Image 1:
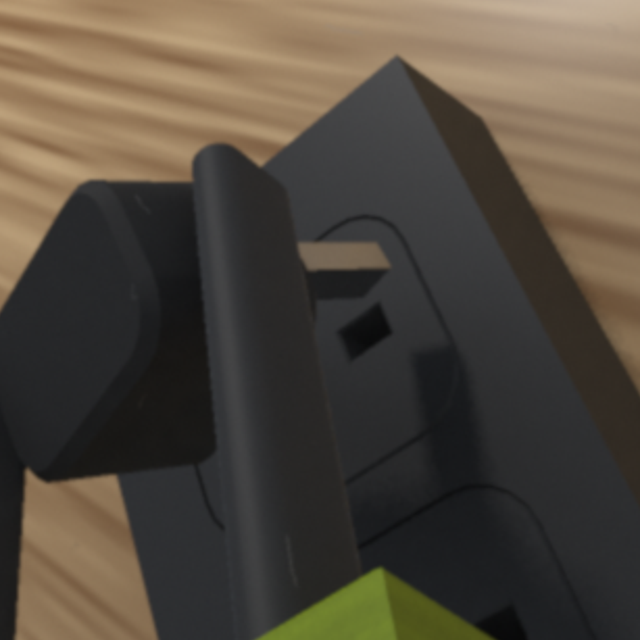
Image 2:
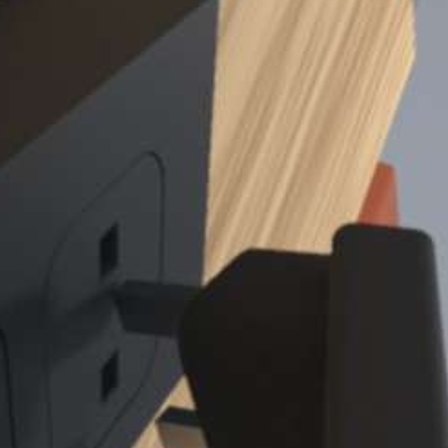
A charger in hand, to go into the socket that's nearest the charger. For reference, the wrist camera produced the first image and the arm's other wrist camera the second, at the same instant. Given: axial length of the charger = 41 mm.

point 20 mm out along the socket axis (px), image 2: (241, 359)
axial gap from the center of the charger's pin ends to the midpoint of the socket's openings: 0.005 m
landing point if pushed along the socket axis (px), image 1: (347, 331)
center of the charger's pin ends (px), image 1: (326, 321)
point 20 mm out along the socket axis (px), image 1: (206, 336)
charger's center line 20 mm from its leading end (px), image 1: (205, 328)
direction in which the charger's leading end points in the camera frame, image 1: [0.84, -0.02, 0.54]

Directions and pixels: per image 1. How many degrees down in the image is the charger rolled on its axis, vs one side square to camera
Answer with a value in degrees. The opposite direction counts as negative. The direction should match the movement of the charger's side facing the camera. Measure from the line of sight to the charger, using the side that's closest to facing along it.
-34
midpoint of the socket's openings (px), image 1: (302, 376)
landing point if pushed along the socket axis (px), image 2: (114, 360)
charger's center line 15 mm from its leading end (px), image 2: (228, 382)
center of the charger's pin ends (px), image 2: (144, 369)
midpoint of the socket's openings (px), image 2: (109, 318)

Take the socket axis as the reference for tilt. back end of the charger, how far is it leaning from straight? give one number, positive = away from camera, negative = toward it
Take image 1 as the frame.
+4°

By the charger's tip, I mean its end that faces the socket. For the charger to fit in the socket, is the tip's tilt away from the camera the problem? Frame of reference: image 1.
No

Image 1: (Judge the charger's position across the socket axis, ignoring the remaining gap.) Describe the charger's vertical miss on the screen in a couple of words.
Too far up

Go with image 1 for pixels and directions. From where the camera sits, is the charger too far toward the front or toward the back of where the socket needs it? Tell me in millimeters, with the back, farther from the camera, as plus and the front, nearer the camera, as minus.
-4 mm
